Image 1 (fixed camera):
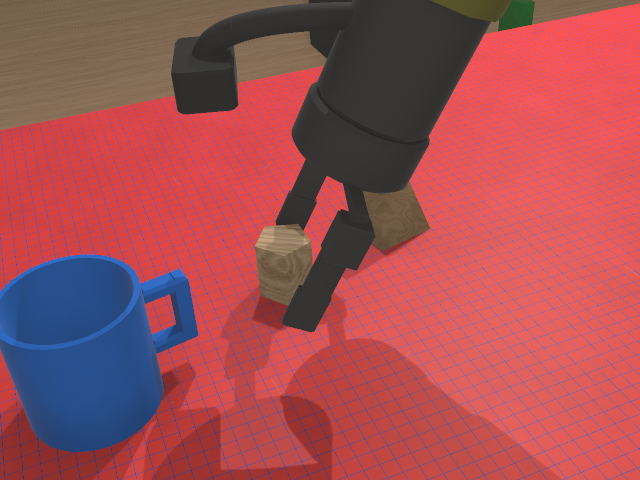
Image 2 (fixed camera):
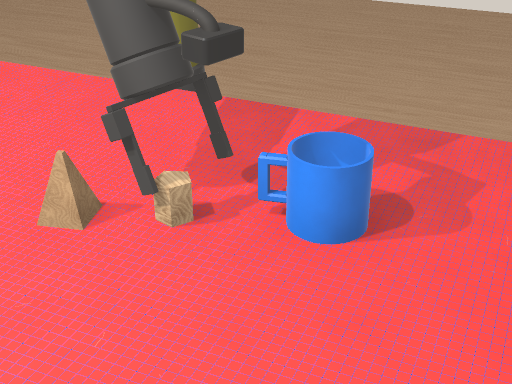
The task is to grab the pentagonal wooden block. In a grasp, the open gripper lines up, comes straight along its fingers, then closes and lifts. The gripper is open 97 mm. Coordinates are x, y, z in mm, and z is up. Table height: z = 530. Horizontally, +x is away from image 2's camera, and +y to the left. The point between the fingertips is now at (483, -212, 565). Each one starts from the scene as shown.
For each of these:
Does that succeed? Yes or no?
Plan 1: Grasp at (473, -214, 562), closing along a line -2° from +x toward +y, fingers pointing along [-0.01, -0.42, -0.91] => Yes
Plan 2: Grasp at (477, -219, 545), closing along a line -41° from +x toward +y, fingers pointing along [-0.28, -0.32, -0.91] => Yes
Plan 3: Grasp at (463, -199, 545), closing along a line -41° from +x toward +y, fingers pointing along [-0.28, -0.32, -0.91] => Yes
